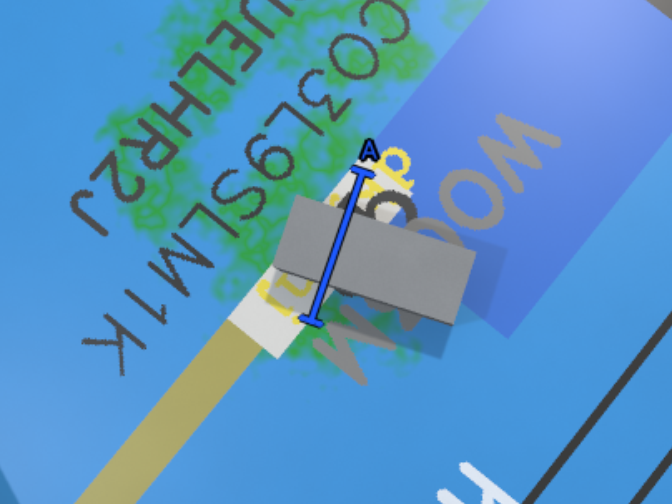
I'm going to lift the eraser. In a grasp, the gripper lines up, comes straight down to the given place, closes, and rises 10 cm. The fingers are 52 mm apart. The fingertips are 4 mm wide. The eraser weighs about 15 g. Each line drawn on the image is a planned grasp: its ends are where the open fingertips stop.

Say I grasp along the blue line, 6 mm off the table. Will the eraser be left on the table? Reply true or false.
false
